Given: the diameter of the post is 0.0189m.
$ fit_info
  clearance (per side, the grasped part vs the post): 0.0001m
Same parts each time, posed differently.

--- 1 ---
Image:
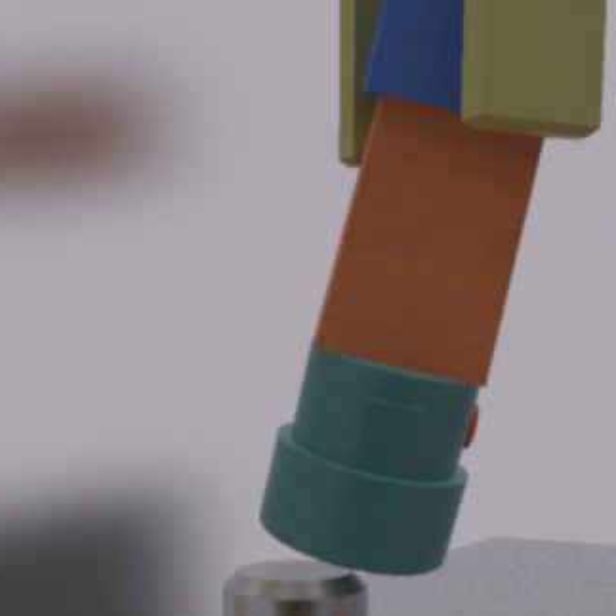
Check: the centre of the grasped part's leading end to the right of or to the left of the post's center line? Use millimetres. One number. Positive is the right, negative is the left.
7.3
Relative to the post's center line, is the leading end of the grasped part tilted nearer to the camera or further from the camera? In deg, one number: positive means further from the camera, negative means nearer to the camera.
10.2

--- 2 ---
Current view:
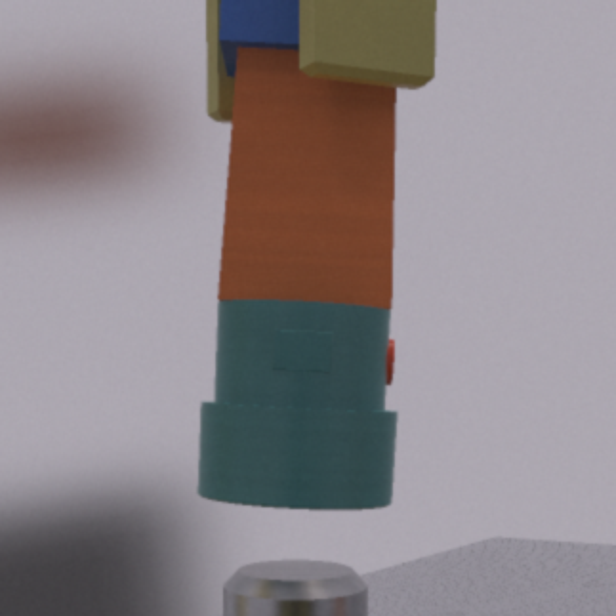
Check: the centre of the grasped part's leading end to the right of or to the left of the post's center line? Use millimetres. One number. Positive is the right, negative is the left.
-0.1
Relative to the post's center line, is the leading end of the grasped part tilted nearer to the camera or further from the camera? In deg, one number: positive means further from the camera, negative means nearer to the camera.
-1.2

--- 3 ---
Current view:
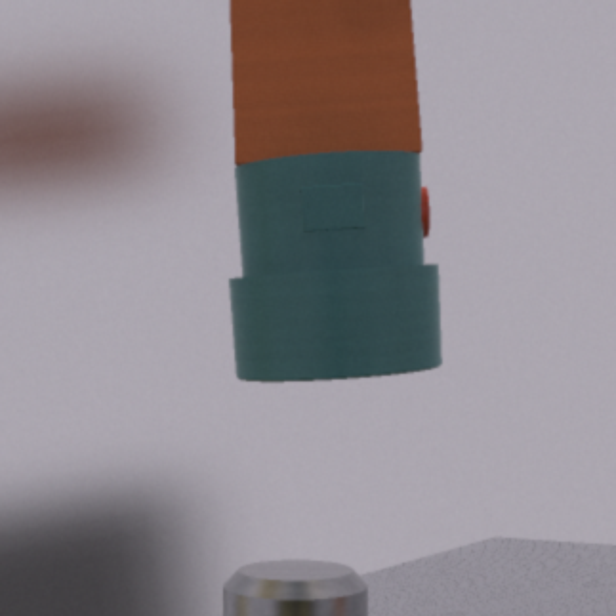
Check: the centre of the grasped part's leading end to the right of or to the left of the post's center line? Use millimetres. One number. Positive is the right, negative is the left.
5.4
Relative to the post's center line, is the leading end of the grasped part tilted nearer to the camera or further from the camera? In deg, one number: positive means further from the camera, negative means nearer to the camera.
3.4

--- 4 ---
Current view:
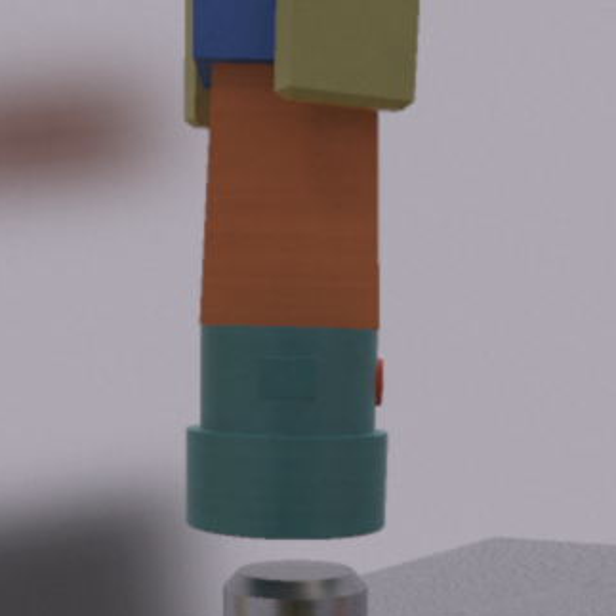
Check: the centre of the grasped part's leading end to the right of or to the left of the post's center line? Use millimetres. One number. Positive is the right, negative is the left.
-1.3
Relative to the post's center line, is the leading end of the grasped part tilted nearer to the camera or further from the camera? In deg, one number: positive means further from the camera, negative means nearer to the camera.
0.6

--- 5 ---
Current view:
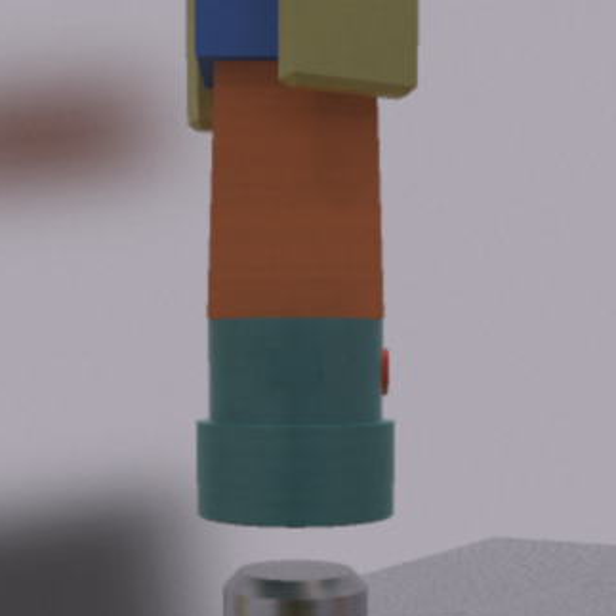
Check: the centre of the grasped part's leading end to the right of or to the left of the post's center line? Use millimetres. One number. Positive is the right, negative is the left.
0.0
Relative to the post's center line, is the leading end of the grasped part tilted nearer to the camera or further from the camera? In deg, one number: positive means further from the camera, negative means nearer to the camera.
0.0
